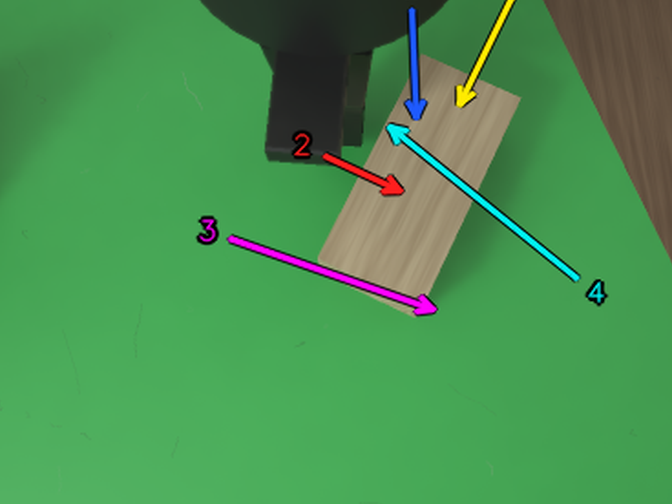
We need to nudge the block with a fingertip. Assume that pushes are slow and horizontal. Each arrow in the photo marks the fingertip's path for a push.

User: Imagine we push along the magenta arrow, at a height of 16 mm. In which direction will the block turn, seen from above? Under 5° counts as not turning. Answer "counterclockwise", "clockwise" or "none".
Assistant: counterclockwise
